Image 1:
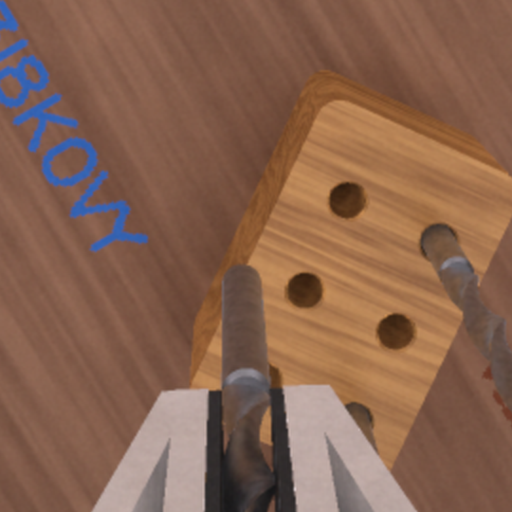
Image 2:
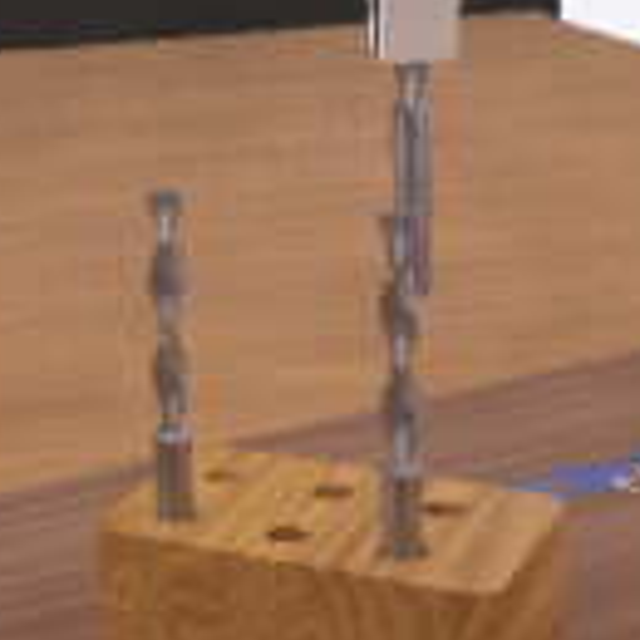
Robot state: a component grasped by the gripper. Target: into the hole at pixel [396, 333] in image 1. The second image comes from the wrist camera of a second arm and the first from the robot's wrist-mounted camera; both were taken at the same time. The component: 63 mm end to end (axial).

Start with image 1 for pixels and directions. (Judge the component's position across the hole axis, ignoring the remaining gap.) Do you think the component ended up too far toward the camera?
Yes
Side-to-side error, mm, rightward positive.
-21.1 mm
